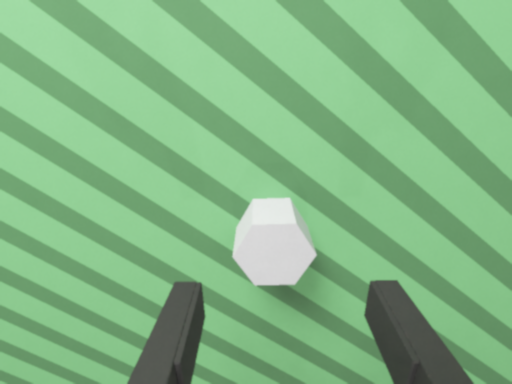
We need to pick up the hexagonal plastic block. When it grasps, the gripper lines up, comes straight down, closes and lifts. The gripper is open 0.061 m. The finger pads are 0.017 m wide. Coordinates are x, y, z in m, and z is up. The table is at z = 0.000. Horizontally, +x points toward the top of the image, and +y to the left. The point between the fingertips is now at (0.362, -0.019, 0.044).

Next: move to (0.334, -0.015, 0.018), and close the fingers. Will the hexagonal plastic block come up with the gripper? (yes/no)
no
